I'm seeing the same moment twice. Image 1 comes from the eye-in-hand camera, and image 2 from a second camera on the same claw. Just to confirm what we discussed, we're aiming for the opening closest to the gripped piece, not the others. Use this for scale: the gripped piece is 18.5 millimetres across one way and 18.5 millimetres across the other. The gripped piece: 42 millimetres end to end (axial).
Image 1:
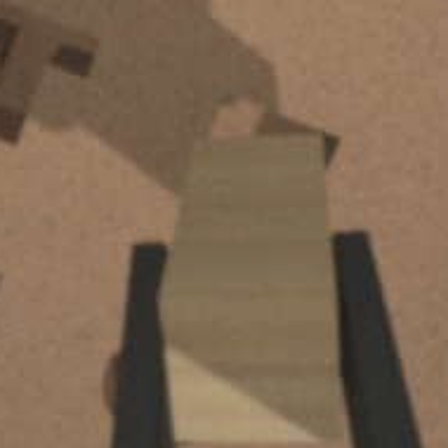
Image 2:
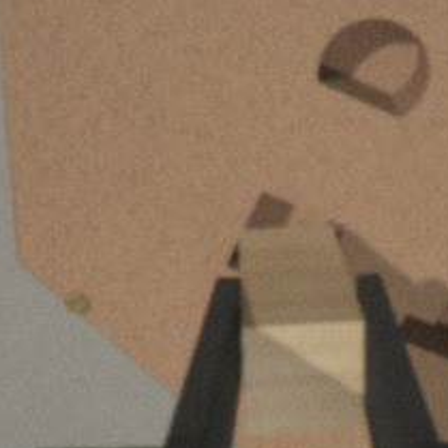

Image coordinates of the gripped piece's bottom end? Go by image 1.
[261, 193]

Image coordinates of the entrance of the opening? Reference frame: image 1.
[260, 170]

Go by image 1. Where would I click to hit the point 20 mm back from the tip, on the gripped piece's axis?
[257, 264]

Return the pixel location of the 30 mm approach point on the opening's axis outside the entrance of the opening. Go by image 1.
[270, 249]

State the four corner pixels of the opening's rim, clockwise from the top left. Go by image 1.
[226, 94], [341, 138], [294, 245], [181, 202]

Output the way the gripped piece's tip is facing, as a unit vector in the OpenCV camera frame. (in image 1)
[0.12, -0.34, 0.93]

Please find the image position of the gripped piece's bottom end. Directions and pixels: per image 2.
[286, 271]

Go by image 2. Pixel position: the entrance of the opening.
[285, 246]

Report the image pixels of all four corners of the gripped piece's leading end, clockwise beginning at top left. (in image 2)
[238, 230], [331, 225], [333, 311], [242, 316]

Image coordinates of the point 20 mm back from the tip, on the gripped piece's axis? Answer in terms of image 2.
[294, 316]

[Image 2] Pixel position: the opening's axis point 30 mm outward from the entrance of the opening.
[284, 325]

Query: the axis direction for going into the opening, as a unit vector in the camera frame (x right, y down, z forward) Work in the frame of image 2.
[-0.01, -0.34, 0.94]

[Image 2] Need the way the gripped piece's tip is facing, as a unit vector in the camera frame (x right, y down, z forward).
[-0.08, -0.24, 0.97]

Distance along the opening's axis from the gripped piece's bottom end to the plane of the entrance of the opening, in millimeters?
10.2 mm

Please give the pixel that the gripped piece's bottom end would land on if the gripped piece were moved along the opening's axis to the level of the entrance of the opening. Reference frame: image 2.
[286, 247]

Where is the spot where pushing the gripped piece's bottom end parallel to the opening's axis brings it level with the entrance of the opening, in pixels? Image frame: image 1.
[258, 170]

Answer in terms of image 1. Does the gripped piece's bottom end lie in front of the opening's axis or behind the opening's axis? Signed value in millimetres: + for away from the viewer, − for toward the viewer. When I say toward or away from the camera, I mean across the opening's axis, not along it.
-0.2

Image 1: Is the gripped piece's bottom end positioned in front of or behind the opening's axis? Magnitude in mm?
0.2 mm in front

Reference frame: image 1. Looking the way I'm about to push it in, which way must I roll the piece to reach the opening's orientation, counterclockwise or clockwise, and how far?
Clockwise, 26°.

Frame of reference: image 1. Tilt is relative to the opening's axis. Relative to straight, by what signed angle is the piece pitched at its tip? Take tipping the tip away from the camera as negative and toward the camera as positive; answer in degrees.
+6°

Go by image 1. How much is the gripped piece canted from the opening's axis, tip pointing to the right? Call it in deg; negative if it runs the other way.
+4

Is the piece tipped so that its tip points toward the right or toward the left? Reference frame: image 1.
Its tip points toward the right.
